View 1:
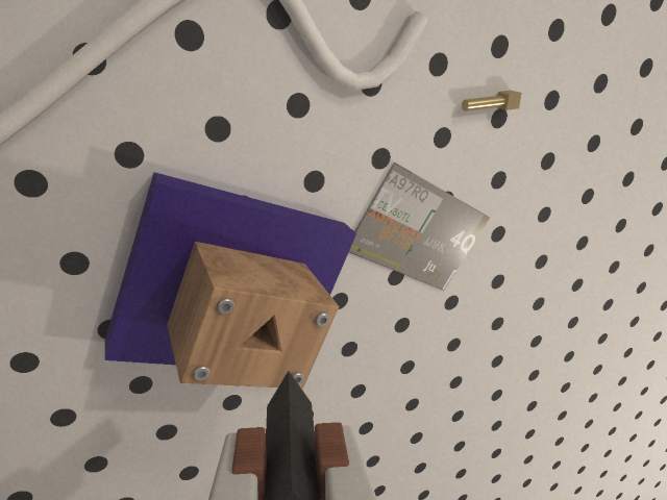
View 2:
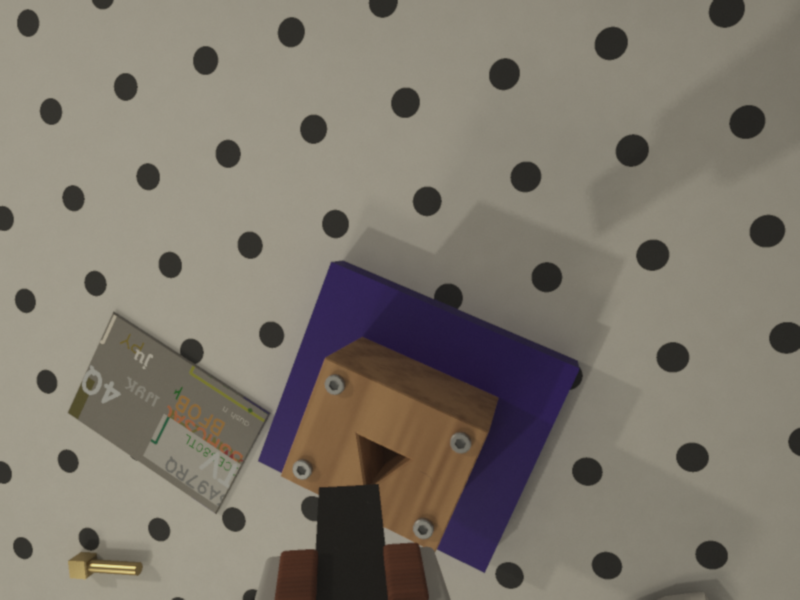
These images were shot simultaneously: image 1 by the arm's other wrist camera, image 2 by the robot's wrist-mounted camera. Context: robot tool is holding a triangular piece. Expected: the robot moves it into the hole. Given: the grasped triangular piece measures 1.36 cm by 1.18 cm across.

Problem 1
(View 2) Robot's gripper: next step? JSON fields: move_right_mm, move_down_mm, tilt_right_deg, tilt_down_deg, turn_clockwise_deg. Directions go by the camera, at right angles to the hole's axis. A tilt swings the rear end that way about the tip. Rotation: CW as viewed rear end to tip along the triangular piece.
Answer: {"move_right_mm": -0.4, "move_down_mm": 0.8, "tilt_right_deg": -18, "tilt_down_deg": -10, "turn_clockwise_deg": 21}
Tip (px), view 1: (289, 392)
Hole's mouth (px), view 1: (264, 339)
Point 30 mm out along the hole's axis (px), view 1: (293, 396)
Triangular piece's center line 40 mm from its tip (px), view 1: (291, 494)
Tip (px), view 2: (349, 499)
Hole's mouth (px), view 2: (378, 462)
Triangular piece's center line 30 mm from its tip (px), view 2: (351, 592)
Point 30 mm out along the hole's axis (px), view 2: (343, 508)
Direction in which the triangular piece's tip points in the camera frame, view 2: [-0.10, -0.28, 0.95]
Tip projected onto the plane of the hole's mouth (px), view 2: (379, 459)
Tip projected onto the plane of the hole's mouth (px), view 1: (263, 341)
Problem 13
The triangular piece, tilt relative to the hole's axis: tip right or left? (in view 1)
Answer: Right
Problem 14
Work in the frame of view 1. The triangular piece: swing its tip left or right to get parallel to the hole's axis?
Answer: Left
